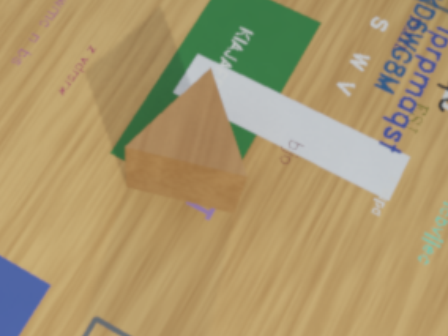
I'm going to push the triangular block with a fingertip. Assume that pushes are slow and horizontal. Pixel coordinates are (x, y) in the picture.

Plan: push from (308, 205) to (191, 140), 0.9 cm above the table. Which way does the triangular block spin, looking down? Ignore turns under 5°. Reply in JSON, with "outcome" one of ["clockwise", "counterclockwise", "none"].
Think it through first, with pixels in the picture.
In the picture, it goes mostly left.
The center of mass is at (190, 151). Projected to the push's height, it's at (188, 163).
The push's line passes above the center of mass.
Pushing left, above the center of mass, turns it counterclockwise.
Answer: {"outcome": "counterclockwise"}
